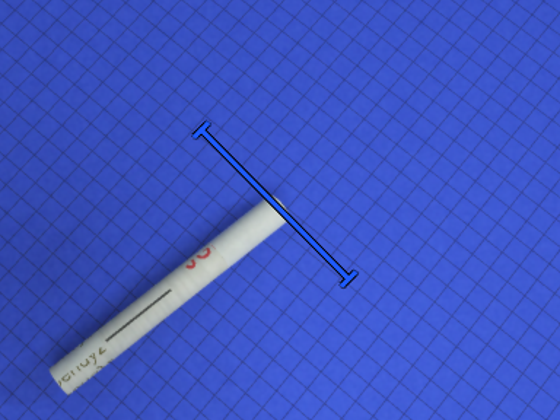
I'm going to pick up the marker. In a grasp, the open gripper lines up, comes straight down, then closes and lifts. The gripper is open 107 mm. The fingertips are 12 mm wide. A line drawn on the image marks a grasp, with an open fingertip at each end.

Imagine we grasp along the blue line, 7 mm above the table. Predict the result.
It's held firmly, and lifts cleanly.
